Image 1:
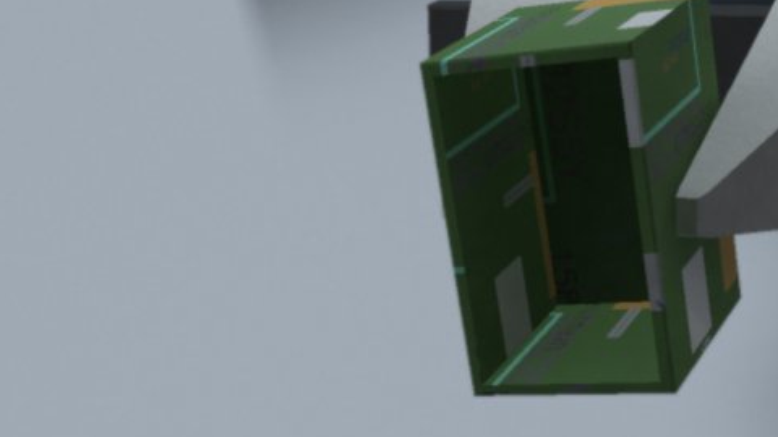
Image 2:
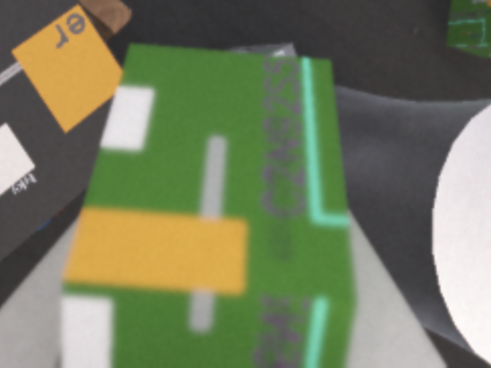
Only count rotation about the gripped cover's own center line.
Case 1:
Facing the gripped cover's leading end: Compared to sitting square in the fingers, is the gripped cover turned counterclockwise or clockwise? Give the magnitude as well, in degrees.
counterclockwise, 8°

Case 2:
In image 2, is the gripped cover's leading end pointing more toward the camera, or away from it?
away

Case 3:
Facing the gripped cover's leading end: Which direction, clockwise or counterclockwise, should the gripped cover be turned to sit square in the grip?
clockwise

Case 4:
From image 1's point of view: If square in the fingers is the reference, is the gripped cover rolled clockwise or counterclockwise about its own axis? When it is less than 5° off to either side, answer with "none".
counterclockwise
